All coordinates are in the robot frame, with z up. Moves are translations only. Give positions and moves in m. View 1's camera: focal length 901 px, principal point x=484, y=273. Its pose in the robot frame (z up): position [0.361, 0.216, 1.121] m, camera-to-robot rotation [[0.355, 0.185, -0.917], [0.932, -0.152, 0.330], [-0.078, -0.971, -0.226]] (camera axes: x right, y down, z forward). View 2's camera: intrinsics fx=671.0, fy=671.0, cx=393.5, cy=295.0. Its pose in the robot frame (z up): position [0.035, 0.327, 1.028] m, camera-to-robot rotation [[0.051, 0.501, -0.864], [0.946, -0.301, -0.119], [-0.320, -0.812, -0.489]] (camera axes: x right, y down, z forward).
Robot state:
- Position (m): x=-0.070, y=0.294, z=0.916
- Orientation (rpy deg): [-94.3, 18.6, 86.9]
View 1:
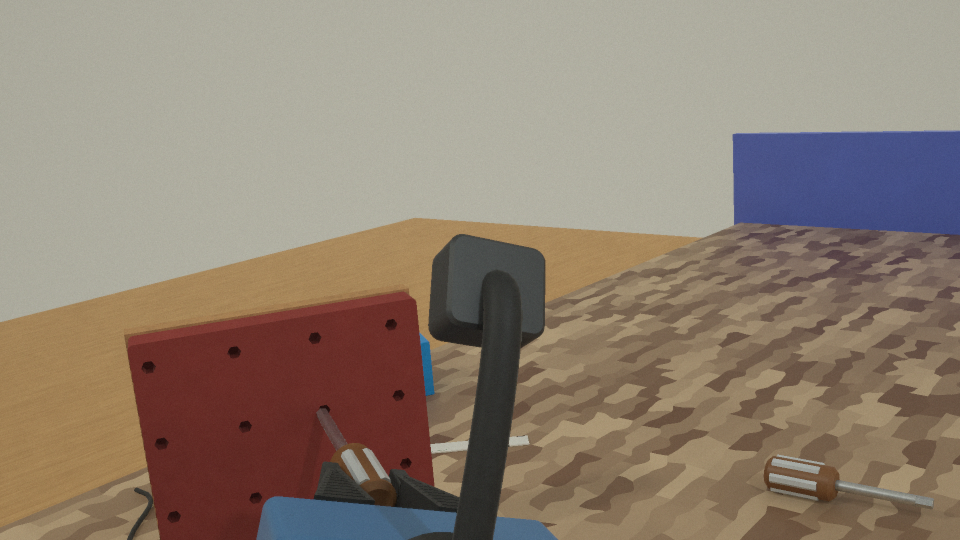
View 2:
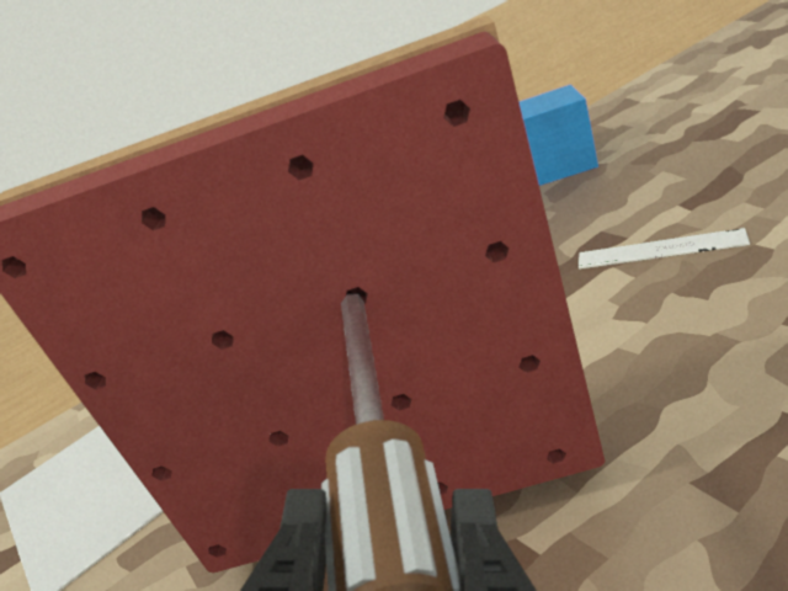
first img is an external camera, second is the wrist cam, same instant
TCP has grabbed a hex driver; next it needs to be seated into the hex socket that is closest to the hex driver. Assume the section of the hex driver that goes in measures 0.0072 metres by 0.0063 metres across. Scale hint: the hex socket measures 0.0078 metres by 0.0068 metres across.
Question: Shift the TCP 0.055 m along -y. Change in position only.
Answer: x=0.000, y=-0.055, z=0.000
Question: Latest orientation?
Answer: [-94.3, 18.6, 86.9]
